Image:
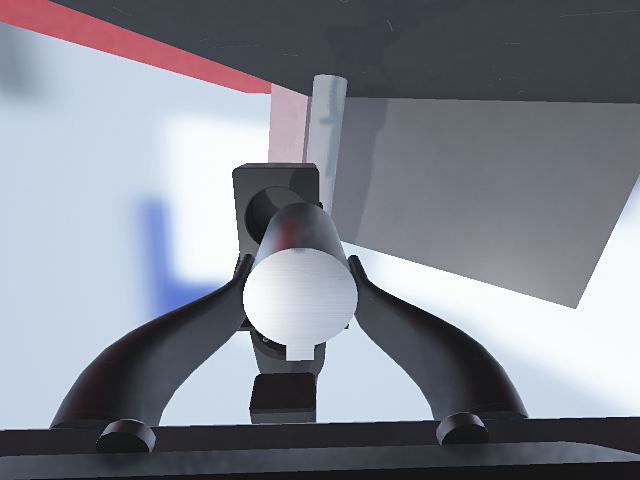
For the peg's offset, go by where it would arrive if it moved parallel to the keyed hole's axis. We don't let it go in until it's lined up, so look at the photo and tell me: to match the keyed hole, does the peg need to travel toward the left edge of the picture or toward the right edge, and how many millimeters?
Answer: Toward the left edge, 12 mm
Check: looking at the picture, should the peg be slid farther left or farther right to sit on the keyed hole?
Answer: Farther left
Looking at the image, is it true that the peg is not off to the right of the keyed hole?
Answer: No
